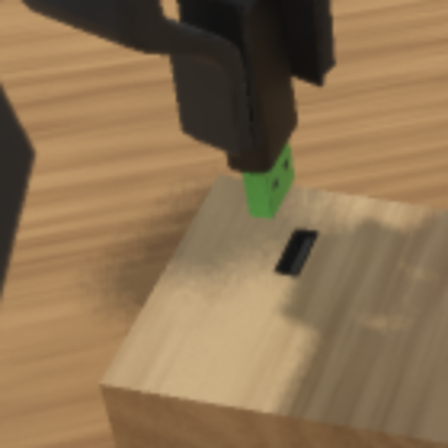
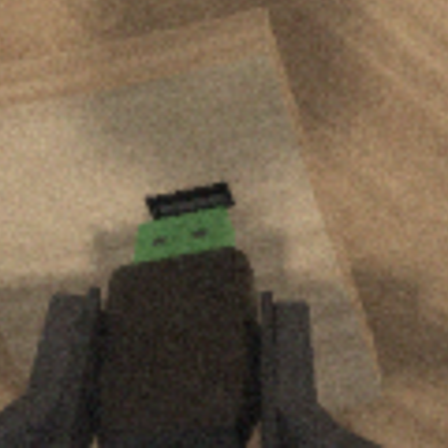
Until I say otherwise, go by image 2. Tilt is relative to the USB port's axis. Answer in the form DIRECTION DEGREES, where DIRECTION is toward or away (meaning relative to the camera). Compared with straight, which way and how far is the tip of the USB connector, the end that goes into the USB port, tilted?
away 2
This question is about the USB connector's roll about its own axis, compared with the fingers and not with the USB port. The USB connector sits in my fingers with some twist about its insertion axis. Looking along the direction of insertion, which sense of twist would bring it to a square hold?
Clockwise
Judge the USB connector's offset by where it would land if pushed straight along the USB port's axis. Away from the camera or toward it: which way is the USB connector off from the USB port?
toward
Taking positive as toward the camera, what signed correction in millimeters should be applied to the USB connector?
-3.9 mm
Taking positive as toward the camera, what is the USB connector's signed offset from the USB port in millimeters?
+3.9 mm
